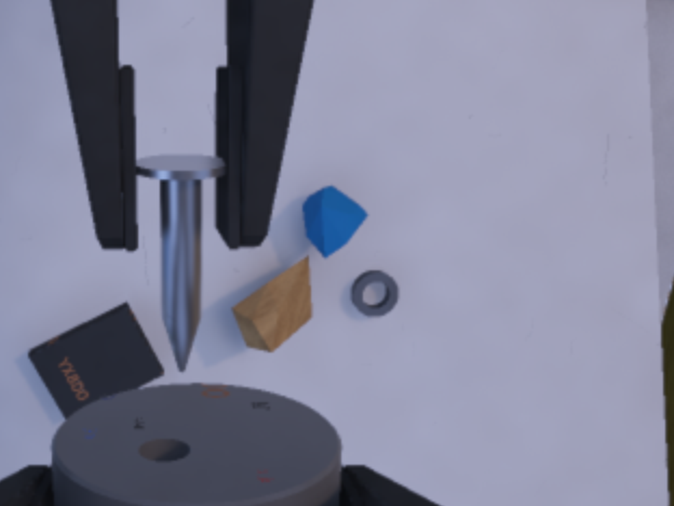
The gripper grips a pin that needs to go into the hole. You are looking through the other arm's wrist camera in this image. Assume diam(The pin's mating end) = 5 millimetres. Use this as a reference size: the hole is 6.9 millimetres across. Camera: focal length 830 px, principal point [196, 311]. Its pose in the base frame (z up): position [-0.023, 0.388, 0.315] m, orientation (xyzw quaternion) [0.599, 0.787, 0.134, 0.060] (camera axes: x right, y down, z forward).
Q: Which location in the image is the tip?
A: [181, 371]

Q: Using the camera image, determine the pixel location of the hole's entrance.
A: [164, 449]

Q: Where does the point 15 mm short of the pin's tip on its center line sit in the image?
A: [181, 257]

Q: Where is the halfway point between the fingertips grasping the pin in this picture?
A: [178, 239]

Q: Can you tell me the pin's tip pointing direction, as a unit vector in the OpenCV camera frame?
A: [0.00, 0.94, 0.35]

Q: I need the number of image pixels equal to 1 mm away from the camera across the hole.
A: 3.3

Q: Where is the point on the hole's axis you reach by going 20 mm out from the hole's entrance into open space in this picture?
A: [162, 303]

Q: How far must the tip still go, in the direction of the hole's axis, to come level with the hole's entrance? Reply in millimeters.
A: 11.3 mm

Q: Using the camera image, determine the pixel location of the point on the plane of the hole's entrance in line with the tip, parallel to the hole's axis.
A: [182, 452]

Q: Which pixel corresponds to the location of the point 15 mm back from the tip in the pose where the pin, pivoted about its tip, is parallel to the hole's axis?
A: [181, 255]

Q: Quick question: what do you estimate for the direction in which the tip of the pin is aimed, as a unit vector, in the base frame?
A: [0.96, 0.28, -0.07]

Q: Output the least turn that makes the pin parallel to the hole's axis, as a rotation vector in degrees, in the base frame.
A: [1, -4, 0]

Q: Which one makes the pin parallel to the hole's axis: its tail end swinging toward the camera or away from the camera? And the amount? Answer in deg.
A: 4.2 deg away

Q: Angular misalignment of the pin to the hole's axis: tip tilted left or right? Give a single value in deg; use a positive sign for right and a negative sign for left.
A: 0.0

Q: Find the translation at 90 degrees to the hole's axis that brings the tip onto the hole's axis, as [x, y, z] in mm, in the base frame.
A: [0.6, -2.2, -1.0]

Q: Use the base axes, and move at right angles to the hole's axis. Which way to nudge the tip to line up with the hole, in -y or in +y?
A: -y
